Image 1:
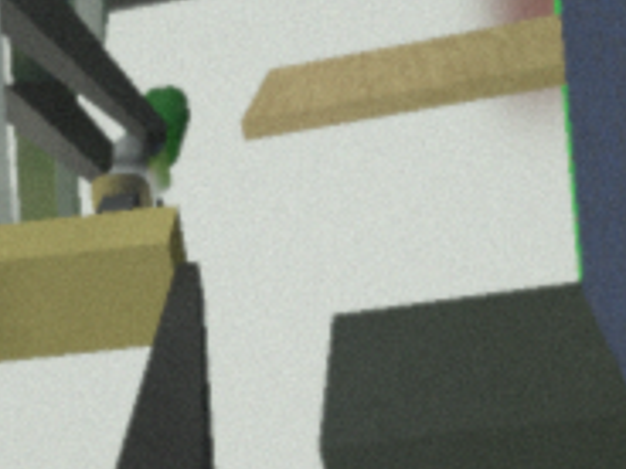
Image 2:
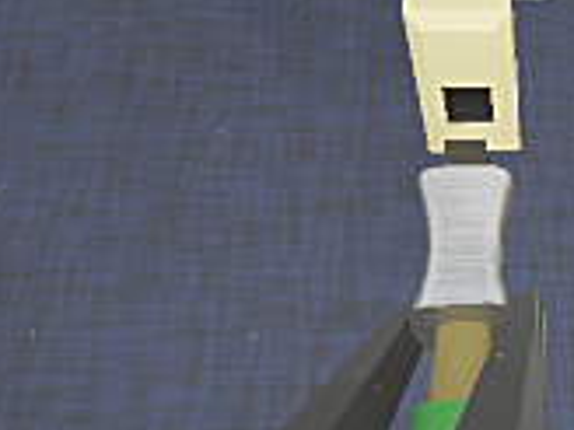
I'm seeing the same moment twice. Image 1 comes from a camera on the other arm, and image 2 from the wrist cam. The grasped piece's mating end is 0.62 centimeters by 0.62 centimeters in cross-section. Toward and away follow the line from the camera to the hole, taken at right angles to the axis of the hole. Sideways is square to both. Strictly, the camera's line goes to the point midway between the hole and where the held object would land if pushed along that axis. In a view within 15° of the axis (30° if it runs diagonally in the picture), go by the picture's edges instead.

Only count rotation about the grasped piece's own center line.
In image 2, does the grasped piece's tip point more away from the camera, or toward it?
away
